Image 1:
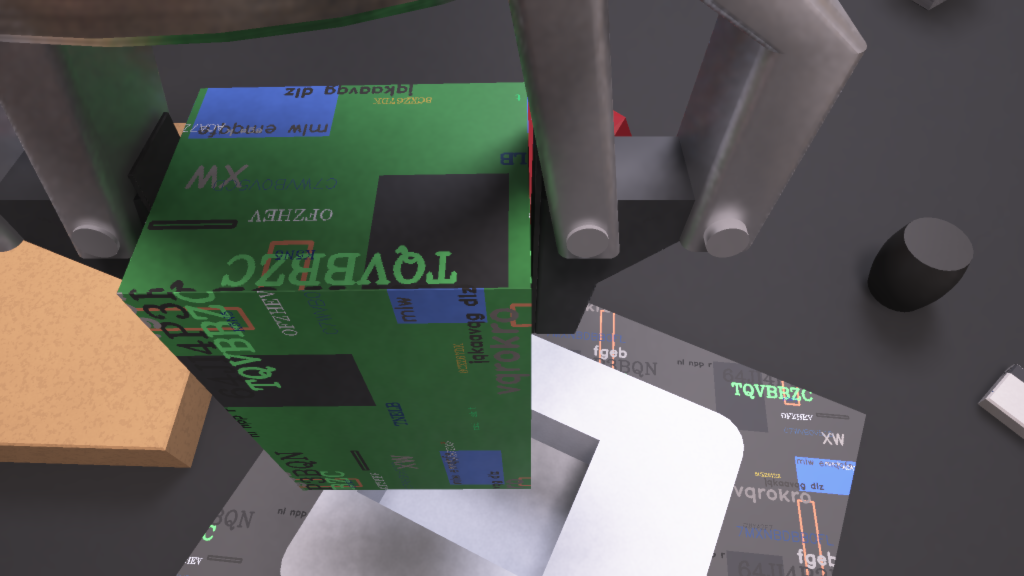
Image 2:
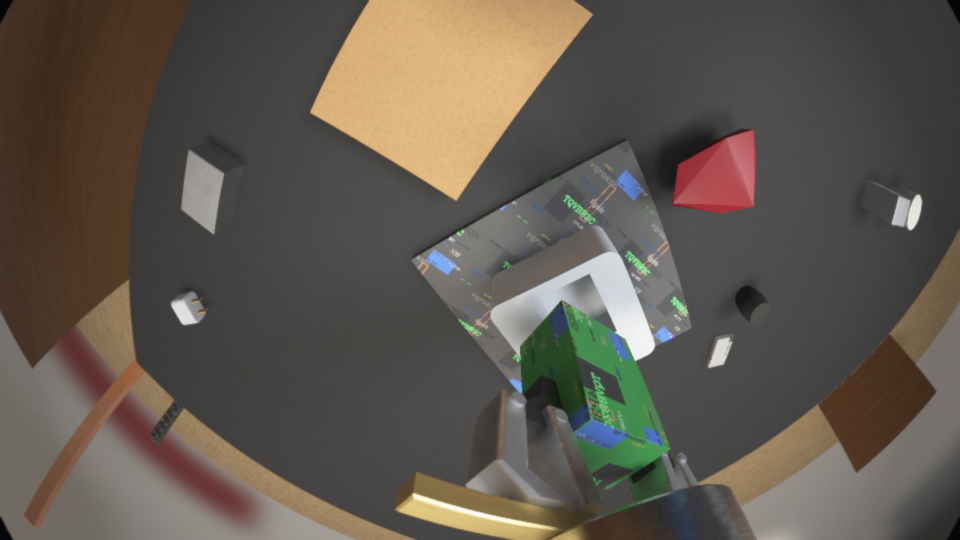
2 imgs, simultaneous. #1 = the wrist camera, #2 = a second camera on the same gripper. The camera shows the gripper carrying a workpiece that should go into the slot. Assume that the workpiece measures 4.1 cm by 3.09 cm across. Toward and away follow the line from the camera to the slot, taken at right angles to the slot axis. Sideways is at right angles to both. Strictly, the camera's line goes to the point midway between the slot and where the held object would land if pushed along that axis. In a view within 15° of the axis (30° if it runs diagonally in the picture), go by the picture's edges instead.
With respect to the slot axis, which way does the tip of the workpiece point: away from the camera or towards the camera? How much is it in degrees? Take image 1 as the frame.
Towards, 3°
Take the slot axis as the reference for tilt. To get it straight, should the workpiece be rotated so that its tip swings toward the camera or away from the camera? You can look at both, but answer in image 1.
Away from the camera
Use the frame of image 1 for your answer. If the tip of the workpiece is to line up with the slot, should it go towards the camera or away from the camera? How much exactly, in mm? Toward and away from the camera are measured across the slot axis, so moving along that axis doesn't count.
Towards, 4.9 mm
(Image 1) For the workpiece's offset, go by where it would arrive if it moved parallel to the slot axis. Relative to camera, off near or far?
Far
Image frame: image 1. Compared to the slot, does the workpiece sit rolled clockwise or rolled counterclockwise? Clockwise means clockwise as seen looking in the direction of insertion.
Counterclockwise
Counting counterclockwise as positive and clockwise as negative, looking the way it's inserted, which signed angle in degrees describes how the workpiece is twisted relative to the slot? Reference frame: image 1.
26°
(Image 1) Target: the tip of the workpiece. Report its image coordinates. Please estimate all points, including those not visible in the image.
[423, 409]
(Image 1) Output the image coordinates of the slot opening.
[480, 465]
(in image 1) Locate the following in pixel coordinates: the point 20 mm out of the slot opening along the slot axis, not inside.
[475, 436]
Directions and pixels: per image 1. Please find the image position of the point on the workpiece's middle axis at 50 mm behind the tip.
[370, 251]
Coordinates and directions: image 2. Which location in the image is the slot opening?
[576, 317]
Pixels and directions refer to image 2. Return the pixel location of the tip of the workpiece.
[574, 343]
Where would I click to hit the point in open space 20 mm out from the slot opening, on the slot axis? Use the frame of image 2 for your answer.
[582, 341]
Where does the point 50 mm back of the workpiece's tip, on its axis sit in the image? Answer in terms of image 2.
[594, 428]
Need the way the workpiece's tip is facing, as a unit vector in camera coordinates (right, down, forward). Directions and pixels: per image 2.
[0.06, -0.45, 0.89]
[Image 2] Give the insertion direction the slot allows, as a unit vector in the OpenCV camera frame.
[0.07, -0.49, 0.87]
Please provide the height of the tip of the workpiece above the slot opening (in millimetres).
29.4 mm
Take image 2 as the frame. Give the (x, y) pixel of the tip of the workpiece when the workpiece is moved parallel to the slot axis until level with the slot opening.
[565, 307]
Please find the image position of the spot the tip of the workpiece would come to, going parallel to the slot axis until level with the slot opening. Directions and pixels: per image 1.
[439, 455]
